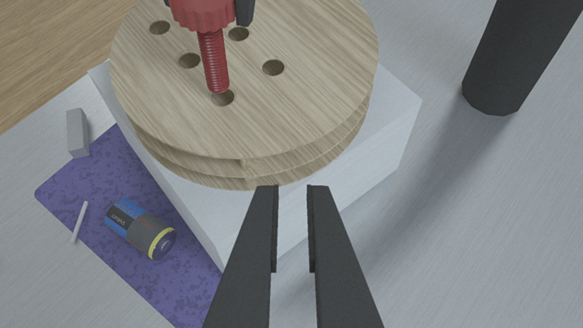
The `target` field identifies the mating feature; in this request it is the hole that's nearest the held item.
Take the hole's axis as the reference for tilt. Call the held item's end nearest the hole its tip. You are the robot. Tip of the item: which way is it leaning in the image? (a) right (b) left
b
